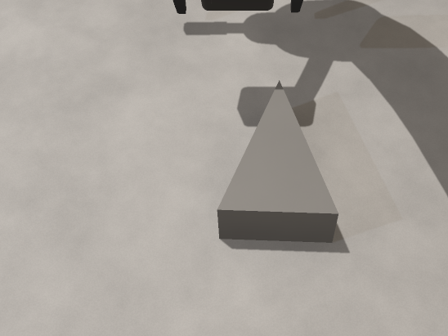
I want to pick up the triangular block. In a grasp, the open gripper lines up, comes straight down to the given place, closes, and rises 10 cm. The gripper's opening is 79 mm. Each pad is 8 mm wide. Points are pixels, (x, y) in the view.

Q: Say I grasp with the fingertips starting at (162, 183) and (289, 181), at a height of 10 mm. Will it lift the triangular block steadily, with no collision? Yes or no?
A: No
